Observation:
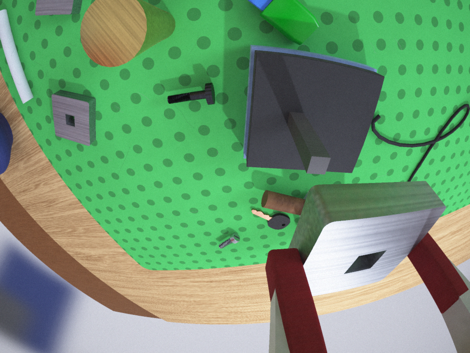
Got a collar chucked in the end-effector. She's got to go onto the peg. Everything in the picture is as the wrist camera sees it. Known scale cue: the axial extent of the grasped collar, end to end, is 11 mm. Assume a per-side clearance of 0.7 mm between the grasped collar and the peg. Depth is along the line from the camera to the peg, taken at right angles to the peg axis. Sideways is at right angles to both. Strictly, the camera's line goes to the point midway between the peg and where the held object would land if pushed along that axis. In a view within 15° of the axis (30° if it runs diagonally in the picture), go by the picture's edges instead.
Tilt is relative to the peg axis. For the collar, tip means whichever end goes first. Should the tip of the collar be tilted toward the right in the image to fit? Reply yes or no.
yes
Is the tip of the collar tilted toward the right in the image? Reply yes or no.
no
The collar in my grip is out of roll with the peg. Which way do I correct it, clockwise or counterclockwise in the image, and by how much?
Clockwise, by 2°.
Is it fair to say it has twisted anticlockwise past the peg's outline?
Yes
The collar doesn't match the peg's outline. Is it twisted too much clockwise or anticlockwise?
anticlockwise
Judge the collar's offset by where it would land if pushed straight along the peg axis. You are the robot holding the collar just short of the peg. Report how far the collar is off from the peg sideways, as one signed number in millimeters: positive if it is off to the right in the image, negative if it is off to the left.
+2 mm
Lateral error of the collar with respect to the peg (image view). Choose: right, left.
Right
